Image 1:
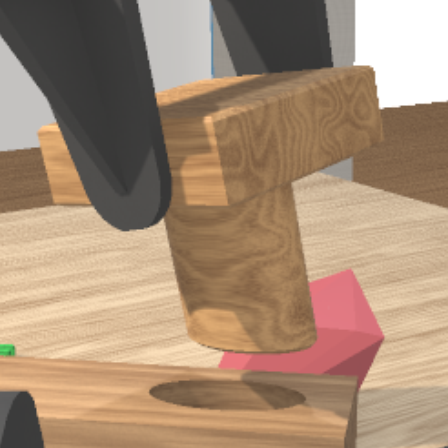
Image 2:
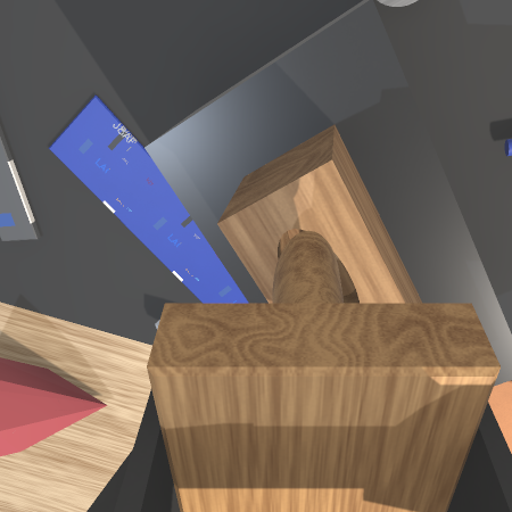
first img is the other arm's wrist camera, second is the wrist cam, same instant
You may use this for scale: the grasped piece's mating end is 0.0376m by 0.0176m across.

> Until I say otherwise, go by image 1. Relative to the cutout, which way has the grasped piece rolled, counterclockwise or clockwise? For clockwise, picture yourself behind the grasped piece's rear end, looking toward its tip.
clockwise
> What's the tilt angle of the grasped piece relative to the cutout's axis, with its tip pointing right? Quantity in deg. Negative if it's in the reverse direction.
9.5
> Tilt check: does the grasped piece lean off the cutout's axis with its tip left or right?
right
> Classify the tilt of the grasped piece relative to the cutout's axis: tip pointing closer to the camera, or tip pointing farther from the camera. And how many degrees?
closer, 1.1°
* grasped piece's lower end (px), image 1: (251, 340)
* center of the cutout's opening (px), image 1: (226, 394)
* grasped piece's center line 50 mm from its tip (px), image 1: (211, 128)
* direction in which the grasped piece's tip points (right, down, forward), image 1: [0.18, 0.93, 0.32]
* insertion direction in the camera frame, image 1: [0.01, 0.94, 0.34]
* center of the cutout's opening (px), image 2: (320, 286)
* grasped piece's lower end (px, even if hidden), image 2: (306, 292)
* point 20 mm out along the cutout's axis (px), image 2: (317, 321)
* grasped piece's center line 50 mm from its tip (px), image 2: (314, 445)
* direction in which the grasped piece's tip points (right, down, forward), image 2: [0.00, -0.65, 0.76]
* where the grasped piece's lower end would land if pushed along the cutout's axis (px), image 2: (309, 269)
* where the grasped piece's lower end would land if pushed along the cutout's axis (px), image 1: (251, 395)
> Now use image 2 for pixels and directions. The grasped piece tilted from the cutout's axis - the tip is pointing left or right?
left
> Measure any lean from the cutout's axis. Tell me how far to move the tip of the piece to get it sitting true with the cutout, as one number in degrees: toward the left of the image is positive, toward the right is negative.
-5.9°
